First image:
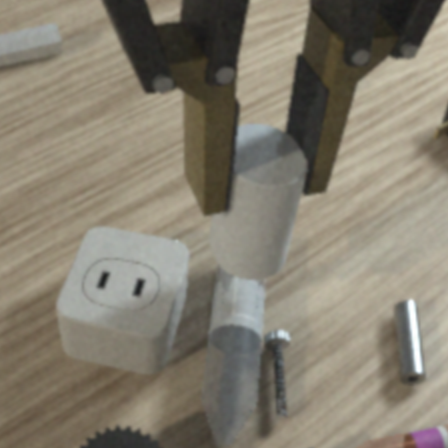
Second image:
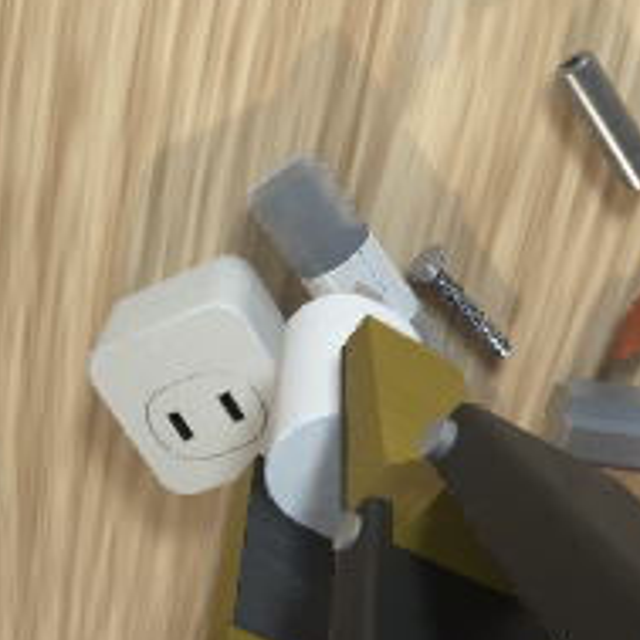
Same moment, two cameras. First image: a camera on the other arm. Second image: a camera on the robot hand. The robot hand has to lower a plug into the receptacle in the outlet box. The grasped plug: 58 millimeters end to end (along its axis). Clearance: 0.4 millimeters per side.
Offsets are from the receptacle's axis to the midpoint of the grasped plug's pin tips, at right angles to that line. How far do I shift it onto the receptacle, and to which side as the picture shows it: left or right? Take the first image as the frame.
41.1 mm to the left
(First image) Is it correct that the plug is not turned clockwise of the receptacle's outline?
Yes
